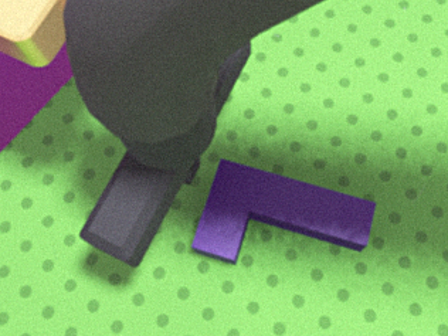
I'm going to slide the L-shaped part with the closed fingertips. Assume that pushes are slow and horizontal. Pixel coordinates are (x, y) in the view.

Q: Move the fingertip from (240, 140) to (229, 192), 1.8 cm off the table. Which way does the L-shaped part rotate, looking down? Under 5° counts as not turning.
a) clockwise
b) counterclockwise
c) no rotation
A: b
